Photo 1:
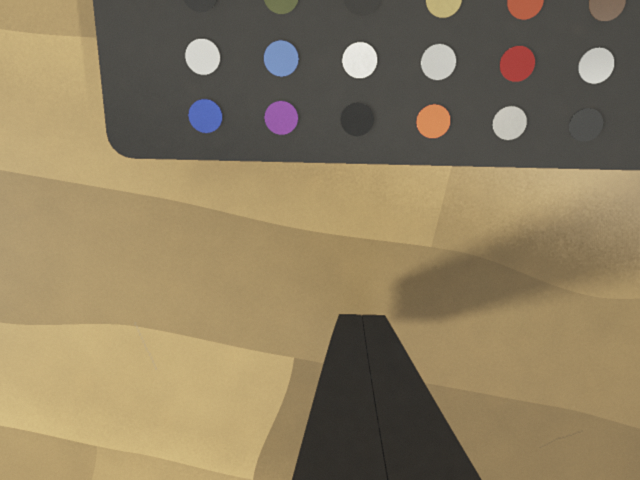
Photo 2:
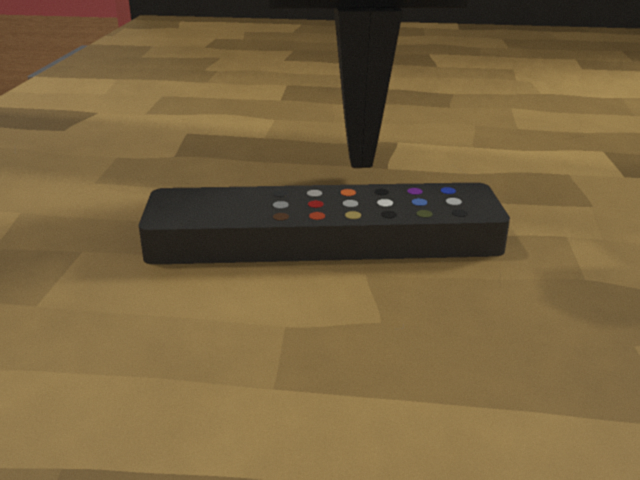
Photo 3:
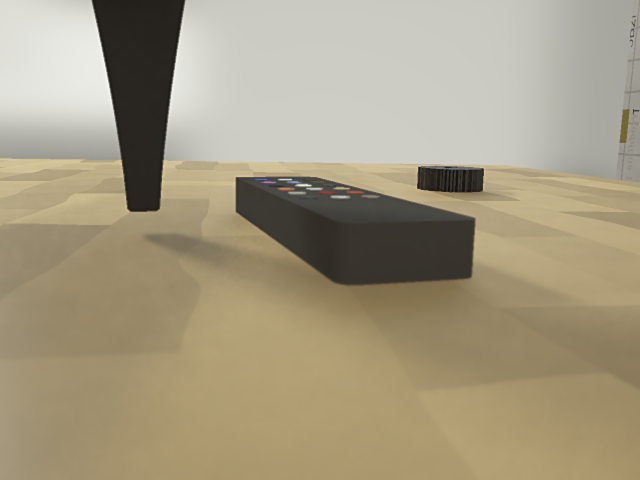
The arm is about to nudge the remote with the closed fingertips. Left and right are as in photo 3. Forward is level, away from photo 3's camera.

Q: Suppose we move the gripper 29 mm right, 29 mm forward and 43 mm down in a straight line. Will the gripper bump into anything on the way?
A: Yes
